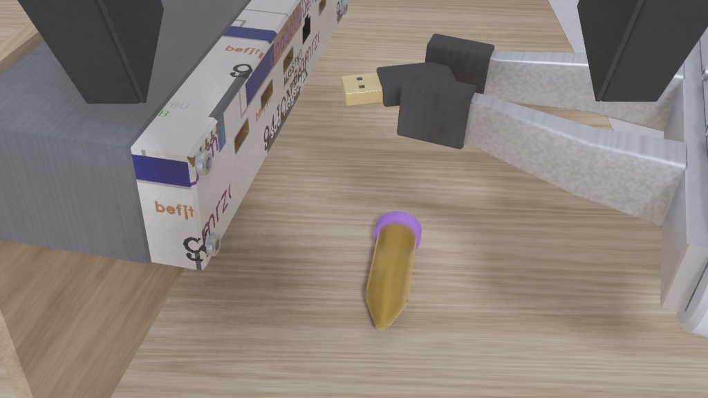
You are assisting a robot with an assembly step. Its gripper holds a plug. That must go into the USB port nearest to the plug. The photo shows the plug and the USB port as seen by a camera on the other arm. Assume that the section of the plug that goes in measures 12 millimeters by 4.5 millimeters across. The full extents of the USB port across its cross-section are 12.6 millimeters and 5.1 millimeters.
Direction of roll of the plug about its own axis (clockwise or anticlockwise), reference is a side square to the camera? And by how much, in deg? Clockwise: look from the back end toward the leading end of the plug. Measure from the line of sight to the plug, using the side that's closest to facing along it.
29° anticlockwise

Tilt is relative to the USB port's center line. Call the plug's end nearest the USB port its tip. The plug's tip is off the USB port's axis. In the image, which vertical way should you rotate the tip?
Up

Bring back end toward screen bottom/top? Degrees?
Toward screen bottom, 13°

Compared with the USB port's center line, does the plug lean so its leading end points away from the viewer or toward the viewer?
Toward

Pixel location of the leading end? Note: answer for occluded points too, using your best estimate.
[343, 90]

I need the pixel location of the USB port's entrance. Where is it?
[266, 94]

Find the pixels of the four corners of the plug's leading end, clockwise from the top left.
[340, 75], [345, 93], [346, 106], [341, 88]

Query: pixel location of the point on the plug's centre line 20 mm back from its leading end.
[404, 84]

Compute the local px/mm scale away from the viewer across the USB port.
0.8

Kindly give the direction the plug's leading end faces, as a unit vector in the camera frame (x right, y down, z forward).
[-0.99, 0.12, -0.07]

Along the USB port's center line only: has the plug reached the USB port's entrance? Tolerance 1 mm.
No

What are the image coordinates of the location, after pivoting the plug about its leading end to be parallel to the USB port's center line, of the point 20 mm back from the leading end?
[405, 98]

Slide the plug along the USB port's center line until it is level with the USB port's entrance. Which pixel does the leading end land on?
[267, 81]
